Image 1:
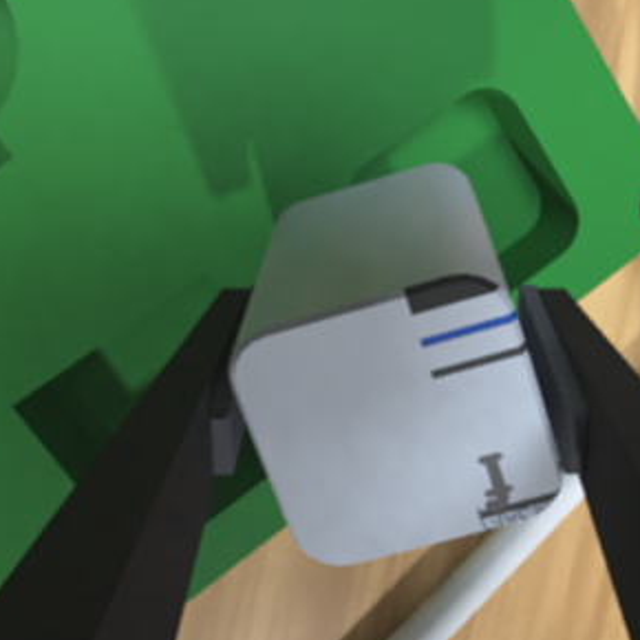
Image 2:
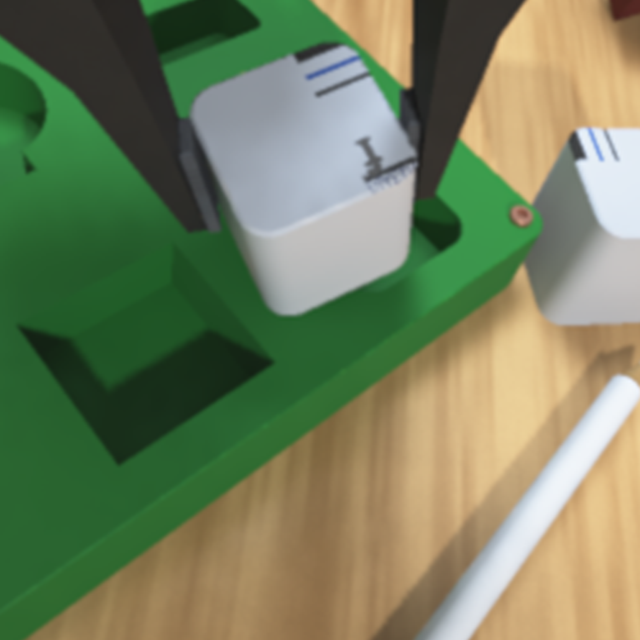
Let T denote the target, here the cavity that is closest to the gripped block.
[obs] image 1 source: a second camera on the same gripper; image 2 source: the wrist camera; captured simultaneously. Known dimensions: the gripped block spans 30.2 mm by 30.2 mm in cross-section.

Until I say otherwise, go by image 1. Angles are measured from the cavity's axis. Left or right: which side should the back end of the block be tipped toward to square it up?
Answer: Right
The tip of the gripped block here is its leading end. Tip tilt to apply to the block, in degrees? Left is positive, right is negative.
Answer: +13°
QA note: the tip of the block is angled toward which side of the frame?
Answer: Right
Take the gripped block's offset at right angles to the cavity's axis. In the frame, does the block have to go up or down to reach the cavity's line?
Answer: It has to go up in the frame.
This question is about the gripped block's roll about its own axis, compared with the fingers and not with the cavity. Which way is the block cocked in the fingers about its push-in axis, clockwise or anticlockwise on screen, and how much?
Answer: anticlockwise, 17°
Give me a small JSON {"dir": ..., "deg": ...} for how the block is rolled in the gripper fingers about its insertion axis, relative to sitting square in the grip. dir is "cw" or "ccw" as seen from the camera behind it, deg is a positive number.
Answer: {"dir": "ccw", "deg": 17}
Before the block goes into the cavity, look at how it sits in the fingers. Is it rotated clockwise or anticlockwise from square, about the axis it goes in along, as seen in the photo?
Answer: It's rotated anticlockwise from square.
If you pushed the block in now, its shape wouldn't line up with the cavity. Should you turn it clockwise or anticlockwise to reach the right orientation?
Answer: Turn it anticlockwise.
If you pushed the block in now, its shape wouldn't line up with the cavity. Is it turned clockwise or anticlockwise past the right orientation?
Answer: It's turned clockwise past it.
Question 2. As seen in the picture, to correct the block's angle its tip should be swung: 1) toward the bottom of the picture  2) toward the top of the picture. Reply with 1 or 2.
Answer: 1
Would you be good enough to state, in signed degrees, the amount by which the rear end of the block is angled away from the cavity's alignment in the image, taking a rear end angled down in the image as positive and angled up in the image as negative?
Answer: +10°
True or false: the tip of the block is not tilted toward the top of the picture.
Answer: False
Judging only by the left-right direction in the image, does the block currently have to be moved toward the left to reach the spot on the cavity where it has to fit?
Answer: No
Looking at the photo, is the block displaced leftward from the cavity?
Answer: Yes
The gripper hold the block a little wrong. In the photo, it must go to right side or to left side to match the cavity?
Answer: Right side
